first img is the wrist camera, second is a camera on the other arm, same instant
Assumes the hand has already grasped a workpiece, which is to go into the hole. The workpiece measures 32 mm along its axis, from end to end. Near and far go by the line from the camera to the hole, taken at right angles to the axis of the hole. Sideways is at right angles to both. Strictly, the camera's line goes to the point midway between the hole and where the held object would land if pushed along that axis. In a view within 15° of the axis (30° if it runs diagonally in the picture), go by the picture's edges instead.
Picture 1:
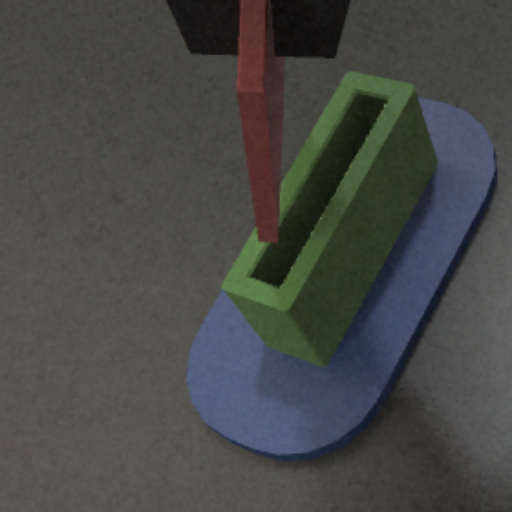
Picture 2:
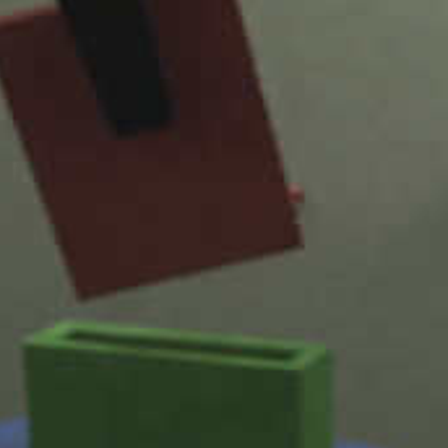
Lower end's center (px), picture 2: (192, 270)
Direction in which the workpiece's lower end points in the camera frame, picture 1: [-0.01, 0.16, 0.99]
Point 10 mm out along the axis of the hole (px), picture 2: (173, 249)
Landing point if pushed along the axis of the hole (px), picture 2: (194, 335)
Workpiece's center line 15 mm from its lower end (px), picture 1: (266, 63)
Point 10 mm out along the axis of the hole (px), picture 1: (290, 127)
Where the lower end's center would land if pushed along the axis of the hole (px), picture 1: (293, 176)

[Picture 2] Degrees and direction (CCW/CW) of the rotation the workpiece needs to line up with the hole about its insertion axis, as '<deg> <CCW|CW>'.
26 CW

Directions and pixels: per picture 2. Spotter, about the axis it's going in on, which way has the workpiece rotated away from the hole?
Counterclockwise

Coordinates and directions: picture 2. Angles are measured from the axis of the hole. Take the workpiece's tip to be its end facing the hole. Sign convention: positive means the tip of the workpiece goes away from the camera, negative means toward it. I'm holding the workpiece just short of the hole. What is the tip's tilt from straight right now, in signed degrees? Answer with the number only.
19
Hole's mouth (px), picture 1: (319, 185)
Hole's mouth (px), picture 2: (177, 344)
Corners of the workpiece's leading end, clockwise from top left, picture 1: (266, 35), (285, 35), (278, 243), (258, 242)

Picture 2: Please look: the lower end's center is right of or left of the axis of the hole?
Right

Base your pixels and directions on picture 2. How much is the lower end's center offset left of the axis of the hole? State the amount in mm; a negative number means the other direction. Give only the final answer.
-1.8

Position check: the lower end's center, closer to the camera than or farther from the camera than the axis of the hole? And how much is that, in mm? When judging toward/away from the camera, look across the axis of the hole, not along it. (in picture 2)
3.2 mm farther

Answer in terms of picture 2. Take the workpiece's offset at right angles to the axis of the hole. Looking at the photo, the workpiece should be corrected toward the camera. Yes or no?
Yes
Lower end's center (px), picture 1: (272, 137)

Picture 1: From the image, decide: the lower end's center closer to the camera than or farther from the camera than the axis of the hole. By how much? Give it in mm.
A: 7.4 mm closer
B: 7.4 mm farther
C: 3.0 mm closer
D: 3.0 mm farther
D

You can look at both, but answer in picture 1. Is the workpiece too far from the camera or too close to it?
Too far from the camera, by 3.0 mm.
